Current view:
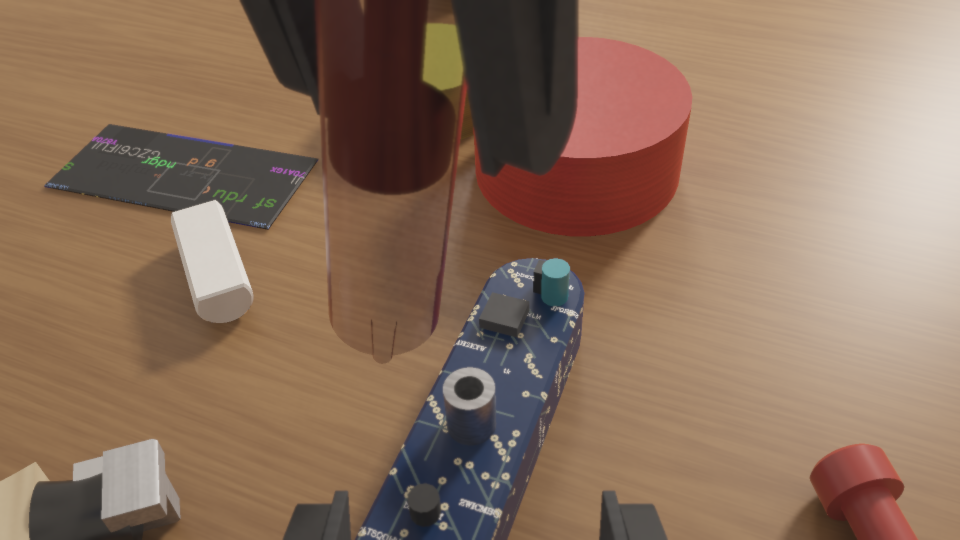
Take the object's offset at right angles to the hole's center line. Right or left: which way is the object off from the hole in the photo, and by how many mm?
Left, 12.7 mm
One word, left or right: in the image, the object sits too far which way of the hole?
left
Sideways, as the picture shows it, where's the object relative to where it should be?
Too far left
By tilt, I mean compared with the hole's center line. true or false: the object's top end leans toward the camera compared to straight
true
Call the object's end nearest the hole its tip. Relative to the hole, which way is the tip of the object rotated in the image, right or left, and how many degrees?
Left, 8 degrees
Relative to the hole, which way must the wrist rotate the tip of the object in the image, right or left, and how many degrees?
Right, 8 degrees
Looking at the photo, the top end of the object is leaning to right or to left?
right
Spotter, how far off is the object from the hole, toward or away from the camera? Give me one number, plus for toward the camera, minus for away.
-7.5 mm
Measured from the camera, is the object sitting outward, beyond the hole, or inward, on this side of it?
Outward
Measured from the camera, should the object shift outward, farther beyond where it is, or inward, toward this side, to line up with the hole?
Inward
